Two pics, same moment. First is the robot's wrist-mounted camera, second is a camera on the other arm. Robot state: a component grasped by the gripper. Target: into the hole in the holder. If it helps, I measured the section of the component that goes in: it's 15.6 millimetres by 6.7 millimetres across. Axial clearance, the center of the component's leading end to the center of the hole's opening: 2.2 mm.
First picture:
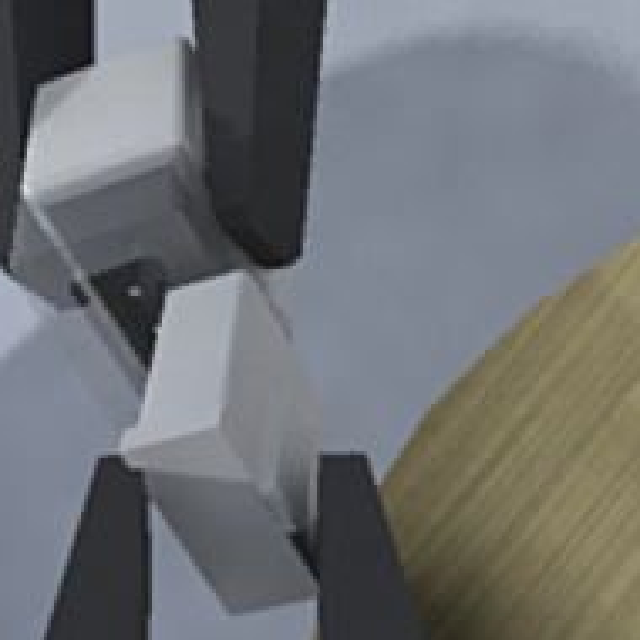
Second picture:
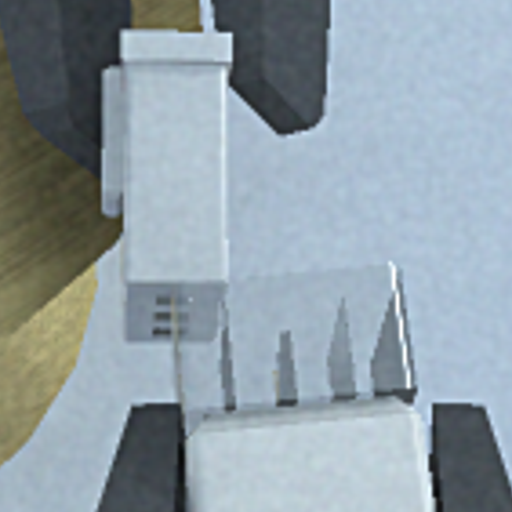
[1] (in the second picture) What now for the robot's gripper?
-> Tilt the component's rear end 6 degrees left and 3 degrees away from the camera, pivoting on its leading end. Move the component 6.9 mm right and 1.5 mm towards the camera. Then guide it straight in.

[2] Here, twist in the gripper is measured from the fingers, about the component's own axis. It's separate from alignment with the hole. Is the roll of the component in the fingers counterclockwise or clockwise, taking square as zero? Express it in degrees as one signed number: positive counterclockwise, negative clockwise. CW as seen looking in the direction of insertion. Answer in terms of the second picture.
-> 25
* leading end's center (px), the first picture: [251, 353]
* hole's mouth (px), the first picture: [158, 343]
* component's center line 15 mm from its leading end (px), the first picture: [228, 504]
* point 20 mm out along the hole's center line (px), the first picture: [148, 550]
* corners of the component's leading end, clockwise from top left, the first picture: [164, 289], [247, 265], [333, 415], [254, 435]
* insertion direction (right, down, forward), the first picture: [-0.02, -0.61, 0.79]
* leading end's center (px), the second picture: [171, 316]
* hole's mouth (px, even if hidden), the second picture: [278, 330]
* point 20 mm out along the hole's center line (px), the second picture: [246, 57]
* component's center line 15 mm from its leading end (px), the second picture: [173, 106]
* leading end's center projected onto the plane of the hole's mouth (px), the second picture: [174, 348]
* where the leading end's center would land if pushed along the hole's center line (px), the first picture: [250, 333]

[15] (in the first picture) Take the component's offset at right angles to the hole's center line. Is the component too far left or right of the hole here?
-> right
